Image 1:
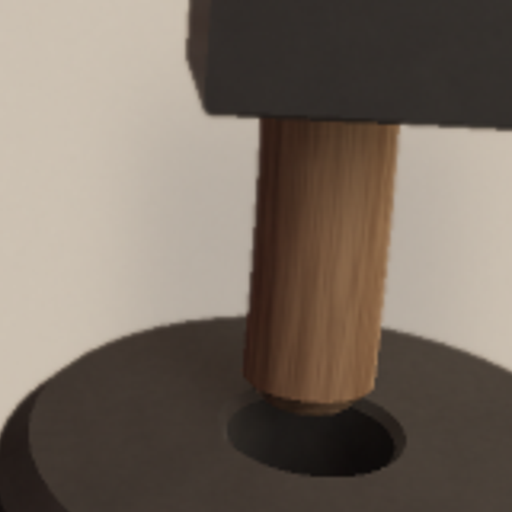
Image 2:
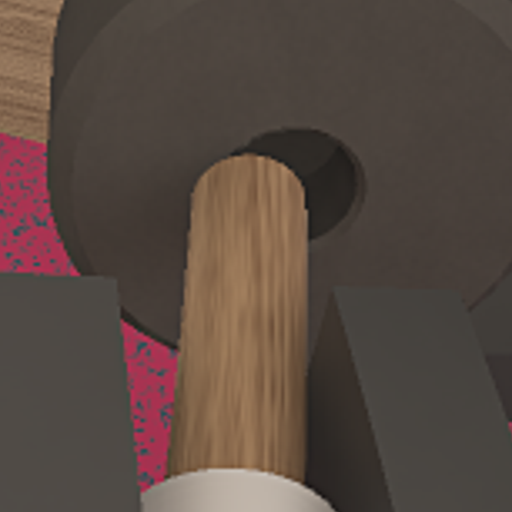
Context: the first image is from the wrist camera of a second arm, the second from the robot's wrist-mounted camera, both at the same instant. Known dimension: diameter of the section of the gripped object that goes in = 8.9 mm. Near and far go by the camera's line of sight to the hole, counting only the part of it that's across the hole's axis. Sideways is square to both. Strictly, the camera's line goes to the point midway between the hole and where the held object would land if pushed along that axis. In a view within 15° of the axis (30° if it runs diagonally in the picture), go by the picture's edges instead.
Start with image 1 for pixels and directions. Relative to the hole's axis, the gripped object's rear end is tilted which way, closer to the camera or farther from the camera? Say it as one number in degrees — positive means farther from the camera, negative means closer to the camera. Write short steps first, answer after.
Tip at (306, 397)
10 mm back along its center line: (320, 251)
If it were straight, that would be at (323, 256)
The difference has a component of 4.8 px farther from the camera
At about 5.64 px/mm, that's 4.8 / 5.64 = 0.9 mm
Its rear end leans asin(0.9 / 10) = 5° that way, so its tip points closer to the camera
=> 5

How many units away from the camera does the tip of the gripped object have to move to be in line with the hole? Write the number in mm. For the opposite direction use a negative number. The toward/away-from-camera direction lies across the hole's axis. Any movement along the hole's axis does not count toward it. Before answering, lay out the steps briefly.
Image 1: tip at (306, 397), hole at (312, 427)
Image 2: tip at (248, 191), hole at (289, 193)
Let g be the gap along the axis, d the offset away from image 1's camera, and s the offset to the right in image 1
s ≈ -0.7 mm
In image 1 it looks 1.9 mm out along the axis: 0.89 g + 0.46 d = 1.9
In image 2 it looks -3.2 mm across the axis (right is positive): -0.84 d + 0.54 s = -3.2
Solving: g = 0.4 mm, d = 3.4 mm
=> -3.4
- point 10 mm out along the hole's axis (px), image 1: (331, 283)
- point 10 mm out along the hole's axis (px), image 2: (301, 272)
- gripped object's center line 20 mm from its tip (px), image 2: (242, 359)
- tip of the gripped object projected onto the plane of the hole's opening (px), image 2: (248, 188)
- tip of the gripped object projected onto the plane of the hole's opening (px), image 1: (305, 403)
